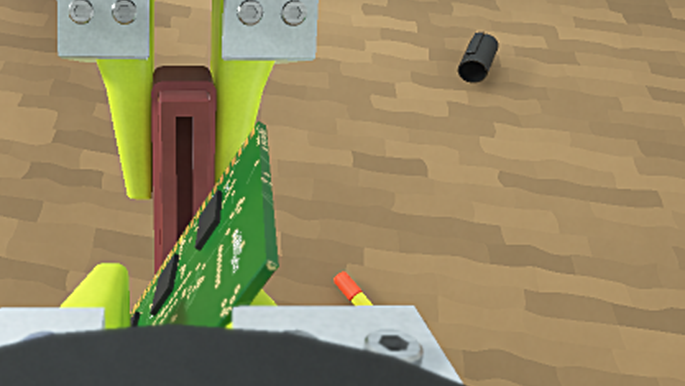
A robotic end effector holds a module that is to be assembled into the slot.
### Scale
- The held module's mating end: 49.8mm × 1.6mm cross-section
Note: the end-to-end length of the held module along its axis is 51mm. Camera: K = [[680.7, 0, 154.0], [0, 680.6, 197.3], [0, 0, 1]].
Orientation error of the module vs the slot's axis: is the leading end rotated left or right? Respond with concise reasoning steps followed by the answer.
Leading end at [188, 232]
20 mm back along its center line: [178, 287]
If it were straight, that would be at [192, 287]
The difference has a component of 13.8 px left
At about 6.3 px/mm, that's 13.8 / 6.3 = 2.2 mm
Its back end leans asin(2.2 / 20) = 6° that way, so its leading end points right
=> Right
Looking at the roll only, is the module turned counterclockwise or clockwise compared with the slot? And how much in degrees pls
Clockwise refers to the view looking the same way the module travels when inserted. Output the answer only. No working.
30 deg clockwise
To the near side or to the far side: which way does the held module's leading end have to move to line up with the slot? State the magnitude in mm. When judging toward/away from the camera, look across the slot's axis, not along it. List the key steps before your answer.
Leading end at [188, 232], slot at [184, 240]
Gap along the axis ≈ 8.9 mm
Pushed straight in, it lands at [186, 213]
Its miss has a component of 26.9 px to the near side
Scale that way ≈ 4.53 px/mm
Offset = 26.9 / 4.53 = 5.9 mm
=> 5.9 mm to the far side
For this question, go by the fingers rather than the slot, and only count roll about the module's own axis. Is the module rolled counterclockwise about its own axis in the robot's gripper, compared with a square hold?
No
